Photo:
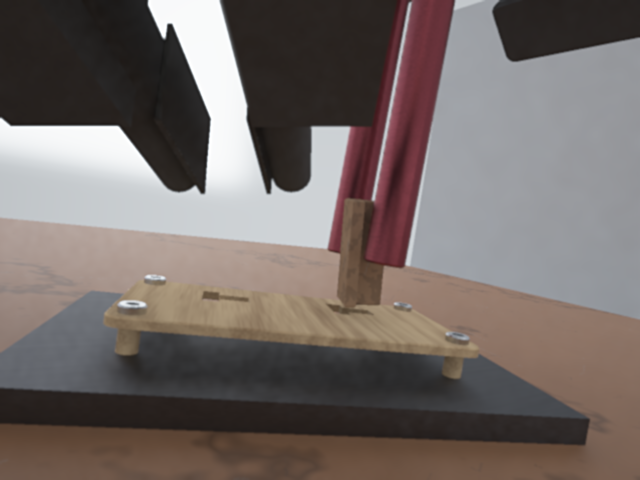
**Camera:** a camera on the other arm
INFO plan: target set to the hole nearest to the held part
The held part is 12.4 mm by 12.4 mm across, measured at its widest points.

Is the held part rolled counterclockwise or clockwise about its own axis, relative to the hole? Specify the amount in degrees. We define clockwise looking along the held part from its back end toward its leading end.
3.4 degrees clockwise
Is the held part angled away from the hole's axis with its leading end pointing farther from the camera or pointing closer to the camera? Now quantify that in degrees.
3.8 degrees farther
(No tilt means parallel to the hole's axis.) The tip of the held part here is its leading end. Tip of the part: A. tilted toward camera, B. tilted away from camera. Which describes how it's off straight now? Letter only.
B
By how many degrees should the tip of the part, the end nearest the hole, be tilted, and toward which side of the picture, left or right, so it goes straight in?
3.6° to the left
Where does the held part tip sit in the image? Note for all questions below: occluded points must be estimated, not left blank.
[359, 303]
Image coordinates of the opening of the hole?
[350, 310]
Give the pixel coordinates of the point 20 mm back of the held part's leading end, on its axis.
[364, 241]
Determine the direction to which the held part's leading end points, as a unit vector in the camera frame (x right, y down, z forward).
[-0.08, 0.99, 0.11]
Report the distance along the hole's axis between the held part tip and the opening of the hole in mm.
2.7 mm
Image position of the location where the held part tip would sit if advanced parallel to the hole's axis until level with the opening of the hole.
[357, 311]
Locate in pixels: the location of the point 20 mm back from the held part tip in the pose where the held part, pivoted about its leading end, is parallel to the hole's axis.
[368, 241]
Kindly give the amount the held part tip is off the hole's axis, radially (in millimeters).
2.3
